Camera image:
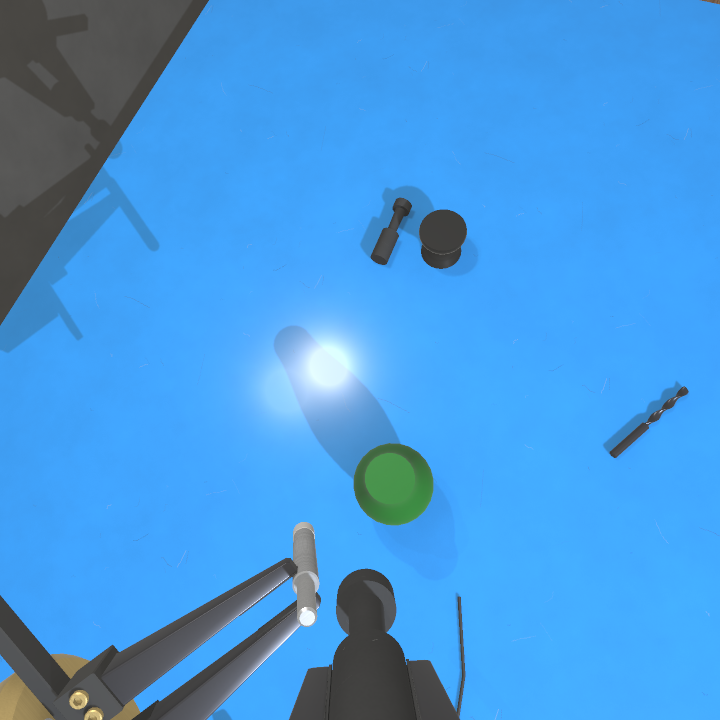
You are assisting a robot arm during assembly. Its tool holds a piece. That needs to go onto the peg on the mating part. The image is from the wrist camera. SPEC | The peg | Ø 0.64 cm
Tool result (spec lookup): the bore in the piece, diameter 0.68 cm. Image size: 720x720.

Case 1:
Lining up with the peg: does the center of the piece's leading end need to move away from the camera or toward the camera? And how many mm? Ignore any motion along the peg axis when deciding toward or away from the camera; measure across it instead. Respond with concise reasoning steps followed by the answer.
Leading end at x=365, y=596, peg at x=307, y=618
Gap along the axis ≈ 3.4 mm
Pushed straight on, it lands at x=364, y=591
Its miss has a component of 12.8 px toward the camera
Scale that way ≈ 3.09 px/mm
Offset = 12.8 / 3.09 = 4.1 mm
Final answer: away, 4.1 mm

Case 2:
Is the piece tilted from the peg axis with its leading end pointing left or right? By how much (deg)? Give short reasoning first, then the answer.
Leading end at x=365, y=596
50 mm back along its center line: x=371, y=702
If it were straight, that would be at x=396, y=697
The difference has a component of 25.5 px left
At about 4.62 px/mm, that's 25.5 / 4.62 = 5.5 mm
Its back end leans asin(5.5 / 50) = 6° that way, so its leading end points right
Final answer: right, 6°
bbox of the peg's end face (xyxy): [299, 610, 314, 625]
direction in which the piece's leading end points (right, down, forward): [-0.03, -0.01, 1.00]
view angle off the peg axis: 26°
